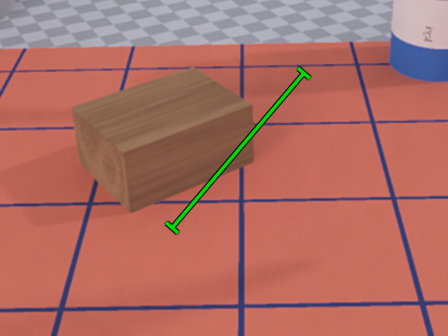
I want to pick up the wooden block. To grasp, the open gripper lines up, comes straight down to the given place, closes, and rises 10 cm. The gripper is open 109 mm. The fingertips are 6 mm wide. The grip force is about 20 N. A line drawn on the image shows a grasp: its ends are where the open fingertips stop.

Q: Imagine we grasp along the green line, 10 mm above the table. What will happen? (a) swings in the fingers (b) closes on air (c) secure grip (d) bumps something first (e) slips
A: e
